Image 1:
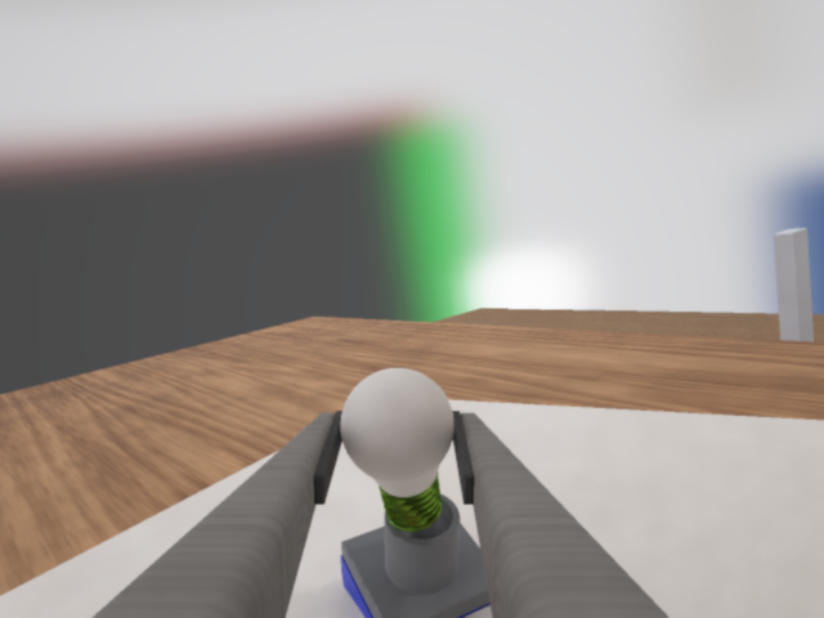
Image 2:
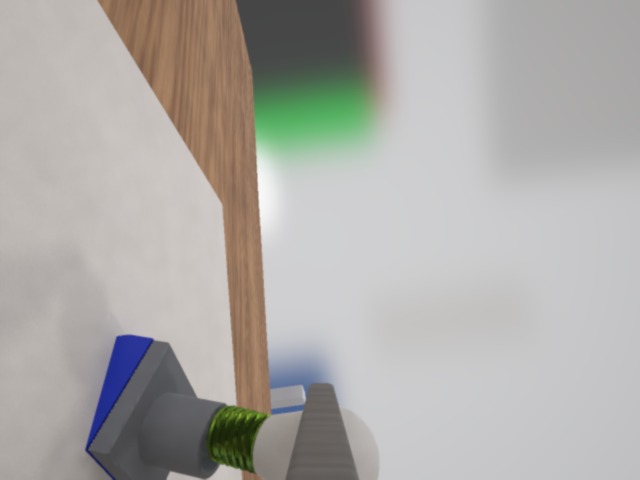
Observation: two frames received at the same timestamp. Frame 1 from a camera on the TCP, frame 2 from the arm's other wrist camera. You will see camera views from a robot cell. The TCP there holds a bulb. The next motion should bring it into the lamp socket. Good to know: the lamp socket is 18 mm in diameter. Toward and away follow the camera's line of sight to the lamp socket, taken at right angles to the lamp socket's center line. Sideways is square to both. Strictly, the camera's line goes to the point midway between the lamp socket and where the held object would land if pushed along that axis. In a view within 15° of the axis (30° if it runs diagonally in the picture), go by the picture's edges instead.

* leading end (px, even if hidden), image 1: x=413, y=507
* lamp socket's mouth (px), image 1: x=422, y=515
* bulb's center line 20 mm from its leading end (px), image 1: x=405, y=463
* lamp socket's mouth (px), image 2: x=216, y=440
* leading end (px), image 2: x=223, y=432
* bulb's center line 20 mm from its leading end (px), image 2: x=278, y=447
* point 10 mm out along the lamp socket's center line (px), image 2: x=246, y=446
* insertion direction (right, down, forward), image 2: [-0.96, -0.09, 0.25]
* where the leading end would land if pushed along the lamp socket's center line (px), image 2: x=217, y=431
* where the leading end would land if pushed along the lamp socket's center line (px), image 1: x=413, y=512

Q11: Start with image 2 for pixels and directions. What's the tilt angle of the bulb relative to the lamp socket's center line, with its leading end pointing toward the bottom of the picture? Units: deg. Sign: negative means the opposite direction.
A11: -2

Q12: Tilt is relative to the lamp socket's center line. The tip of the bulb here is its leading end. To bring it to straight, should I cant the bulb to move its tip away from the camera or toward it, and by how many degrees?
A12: Tip toward the camera, 13°

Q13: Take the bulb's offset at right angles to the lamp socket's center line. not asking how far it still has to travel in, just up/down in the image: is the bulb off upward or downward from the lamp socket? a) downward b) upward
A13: b

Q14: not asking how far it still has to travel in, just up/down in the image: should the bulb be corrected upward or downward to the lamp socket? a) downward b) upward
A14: a

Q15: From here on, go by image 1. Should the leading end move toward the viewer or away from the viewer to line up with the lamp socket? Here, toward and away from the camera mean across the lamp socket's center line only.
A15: toward

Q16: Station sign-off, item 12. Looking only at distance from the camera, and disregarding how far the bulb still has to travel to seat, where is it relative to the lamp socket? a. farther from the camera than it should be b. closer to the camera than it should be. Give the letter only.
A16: a
